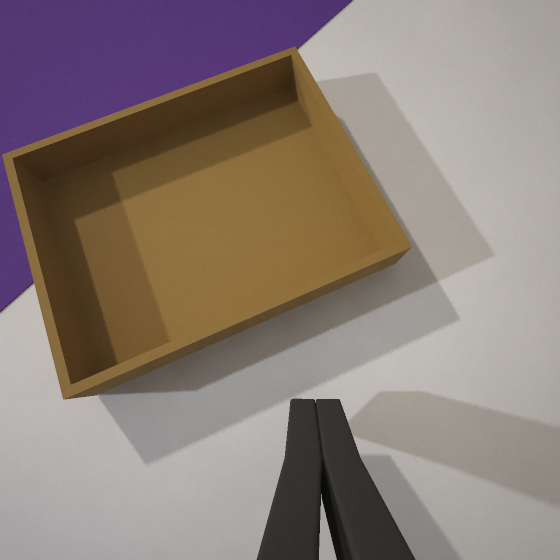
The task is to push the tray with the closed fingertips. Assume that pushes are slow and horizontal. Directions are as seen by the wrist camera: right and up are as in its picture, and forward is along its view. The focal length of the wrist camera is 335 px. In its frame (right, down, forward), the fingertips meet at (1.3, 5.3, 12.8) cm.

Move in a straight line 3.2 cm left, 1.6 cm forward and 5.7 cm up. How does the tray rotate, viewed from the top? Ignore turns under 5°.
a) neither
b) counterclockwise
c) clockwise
a

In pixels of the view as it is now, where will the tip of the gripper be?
(237, 270)

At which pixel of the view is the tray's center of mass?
(204, 214)

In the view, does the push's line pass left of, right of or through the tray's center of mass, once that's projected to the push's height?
Through it

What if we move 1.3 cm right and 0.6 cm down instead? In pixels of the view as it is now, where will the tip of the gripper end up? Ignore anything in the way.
(349, 434)
